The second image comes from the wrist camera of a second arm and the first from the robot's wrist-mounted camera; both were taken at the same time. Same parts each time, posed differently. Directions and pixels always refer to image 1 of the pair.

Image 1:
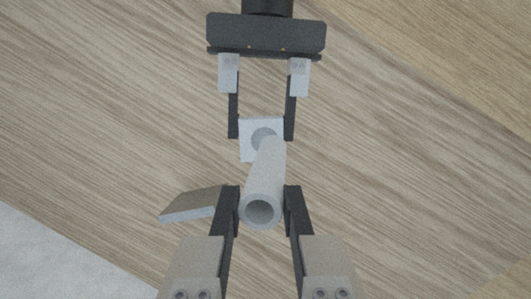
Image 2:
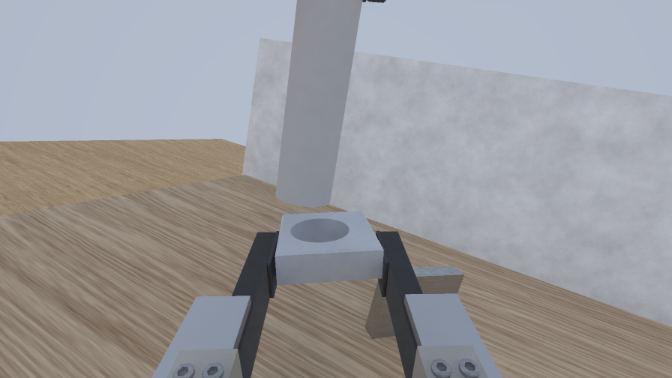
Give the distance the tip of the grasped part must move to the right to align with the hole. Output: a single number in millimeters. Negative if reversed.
-8

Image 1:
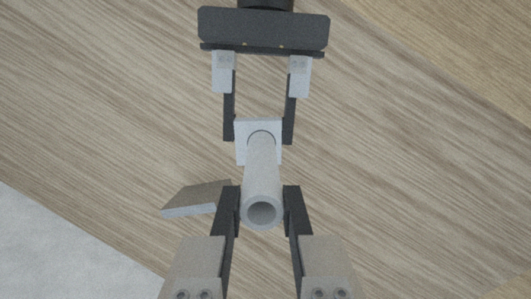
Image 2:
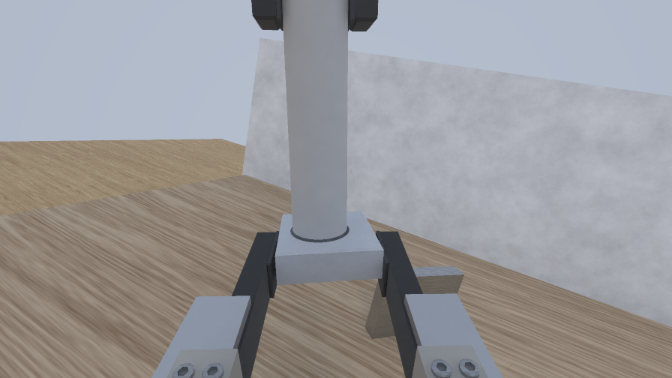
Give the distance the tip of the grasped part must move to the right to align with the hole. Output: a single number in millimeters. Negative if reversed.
0
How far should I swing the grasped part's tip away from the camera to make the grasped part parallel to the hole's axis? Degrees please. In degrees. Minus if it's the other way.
0

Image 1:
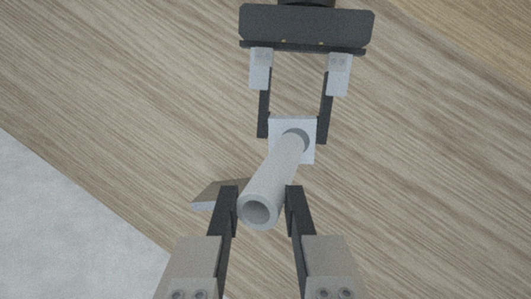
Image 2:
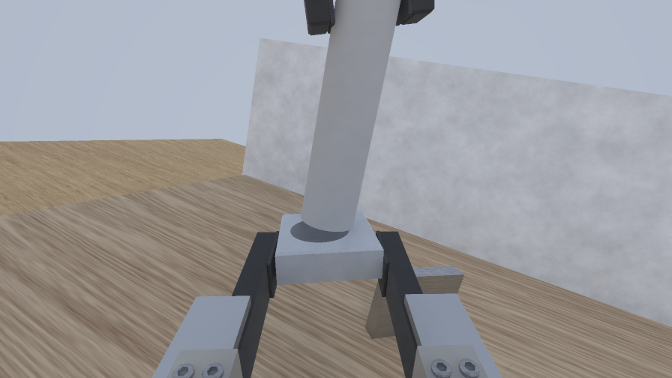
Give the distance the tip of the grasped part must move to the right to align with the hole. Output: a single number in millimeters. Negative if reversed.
4
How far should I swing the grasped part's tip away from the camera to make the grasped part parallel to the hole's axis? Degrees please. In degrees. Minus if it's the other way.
-1

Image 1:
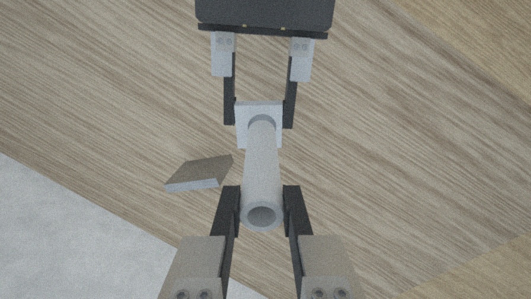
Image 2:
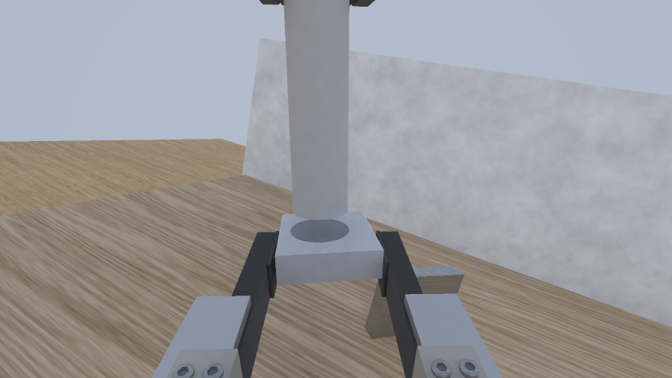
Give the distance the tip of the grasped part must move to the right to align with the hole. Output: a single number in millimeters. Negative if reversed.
1
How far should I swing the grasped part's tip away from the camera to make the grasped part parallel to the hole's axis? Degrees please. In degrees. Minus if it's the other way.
0

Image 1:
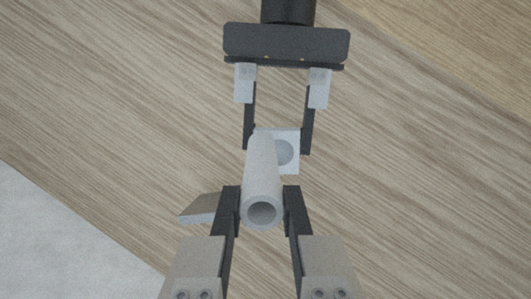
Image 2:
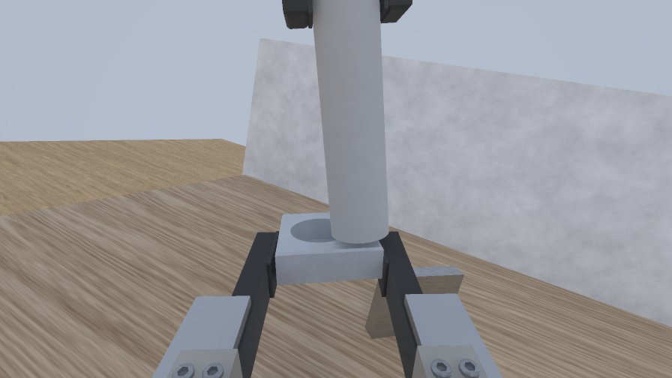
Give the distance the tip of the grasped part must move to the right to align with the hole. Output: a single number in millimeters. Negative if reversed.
21
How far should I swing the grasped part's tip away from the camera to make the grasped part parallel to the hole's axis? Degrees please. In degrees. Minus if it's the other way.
2

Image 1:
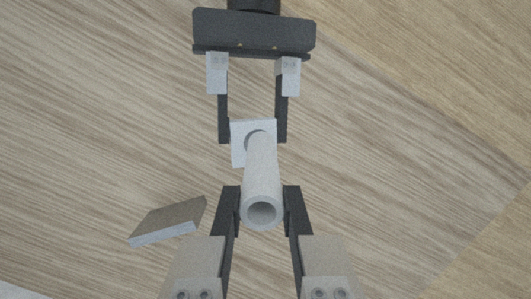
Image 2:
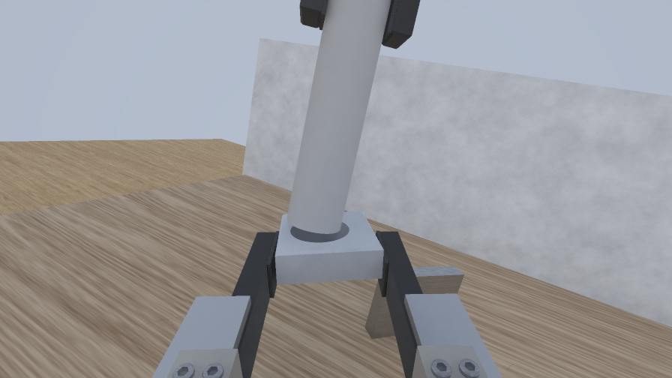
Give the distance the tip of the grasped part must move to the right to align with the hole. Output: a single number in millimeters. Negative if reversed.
-3
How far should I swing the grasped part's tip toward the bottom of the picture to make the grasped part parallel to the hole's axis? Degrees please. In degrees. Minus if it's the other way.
5
